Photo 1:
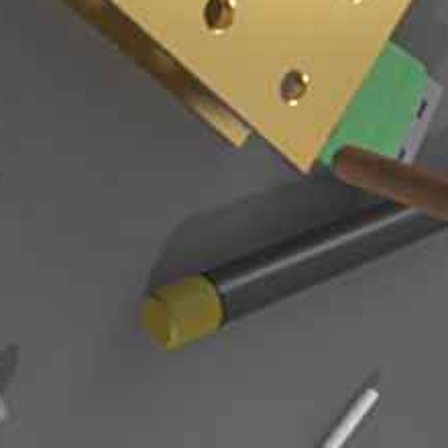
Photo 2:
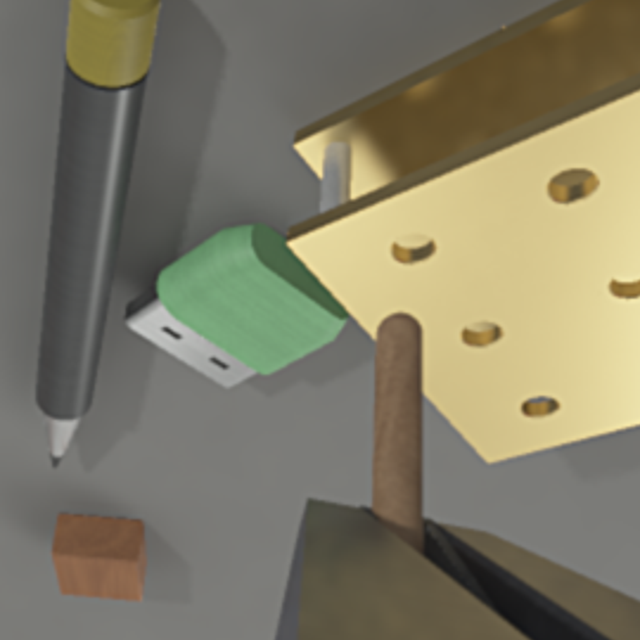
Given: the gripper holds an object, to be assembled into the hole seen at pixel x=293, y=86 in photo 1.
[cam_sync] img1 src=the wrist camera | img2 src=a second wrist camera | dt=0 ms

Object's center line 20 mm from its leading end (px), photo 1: x=421, y=189
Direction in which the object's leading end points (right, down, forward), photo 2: [0.13, -0.87, 0.47]
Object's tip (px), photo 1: x=336, y=158
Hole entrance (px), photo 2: x=413, y=249
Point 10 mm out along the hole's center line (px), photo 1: x=327, y=96
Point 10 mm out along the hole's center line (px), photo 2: x=412, y=297
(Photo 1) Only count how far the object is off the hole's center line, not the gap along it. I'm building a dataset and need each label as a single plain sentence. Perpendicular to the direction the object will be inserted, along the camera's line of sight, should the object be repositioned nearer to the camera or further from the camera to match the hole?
It should be repositioned further from the camera.
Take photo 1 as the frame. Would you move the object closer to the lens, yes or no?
No
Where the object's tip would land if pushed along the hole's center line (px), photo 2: x=401, y=191
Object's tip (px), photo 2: x=399, y=317
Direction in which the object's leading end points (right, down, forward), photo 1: [-0.65, -0.29, 0.70]
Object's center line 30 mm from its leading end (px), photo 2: x=397, y=498
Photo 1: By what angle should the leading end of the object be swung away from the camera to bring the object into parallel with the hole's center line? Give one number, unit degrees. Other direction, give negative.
0
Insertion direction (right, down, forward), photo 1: [-0.65, -0.29, 0.70]
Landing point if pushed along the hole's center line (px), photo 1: x=250, y=126
